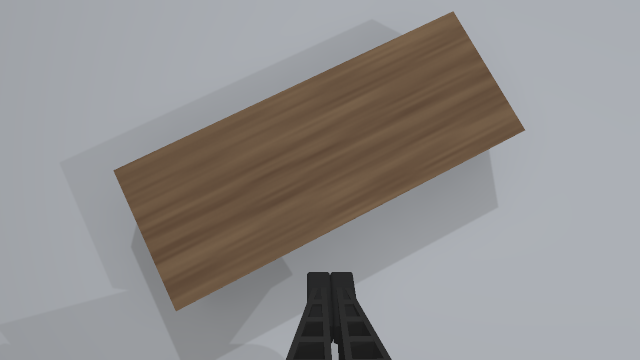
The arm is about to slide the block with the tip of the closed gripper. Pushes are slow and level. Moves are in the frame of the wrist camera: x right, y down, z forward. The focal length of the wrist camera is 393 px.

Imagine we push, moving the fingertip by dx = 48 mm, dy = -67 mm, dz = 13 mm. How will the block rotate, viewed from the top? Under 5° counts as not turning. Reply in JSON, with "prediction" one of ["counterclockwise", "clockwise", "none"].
{"prediction": "counterclockwise"}

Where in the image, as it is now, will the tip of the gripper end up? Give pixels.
(439, 119)

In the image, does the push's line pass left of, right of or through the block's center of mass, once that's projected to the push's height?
Right of it

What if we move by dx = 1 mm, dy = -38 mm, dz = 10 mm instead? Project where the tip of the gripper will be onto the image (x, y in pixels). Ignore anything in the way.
(330, 187)

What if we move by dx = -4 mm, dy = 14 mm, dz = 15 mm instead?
(320, 302)

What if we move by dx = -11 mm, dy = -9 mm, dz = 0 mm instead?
(303, 258)

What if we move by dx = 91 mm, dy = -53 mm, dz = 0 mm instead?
(553, 150)

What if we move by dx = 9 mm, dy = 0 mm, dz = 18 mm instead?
(349, 270)

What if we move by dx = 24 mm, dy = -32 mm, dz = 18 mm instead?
(381, 199)
